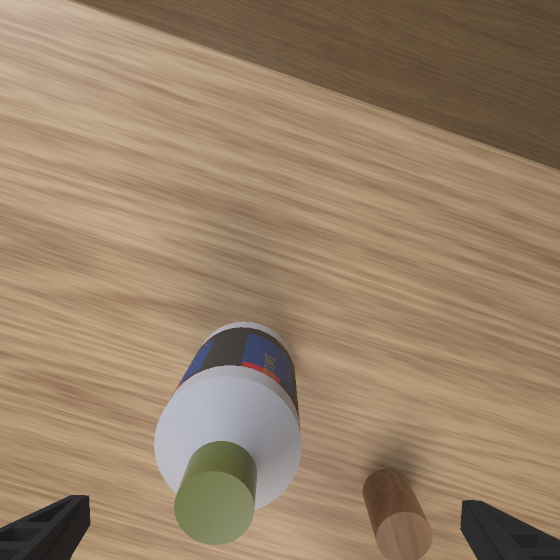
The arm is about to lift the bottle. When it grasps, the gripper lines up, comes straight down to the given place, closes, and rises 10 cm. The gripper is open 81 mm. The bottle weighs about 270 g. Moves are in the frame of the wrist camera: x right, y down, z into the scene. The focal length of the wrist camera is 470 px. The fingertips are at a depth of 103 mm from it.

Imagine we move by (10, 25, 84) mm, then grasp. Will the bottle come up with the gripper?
No.
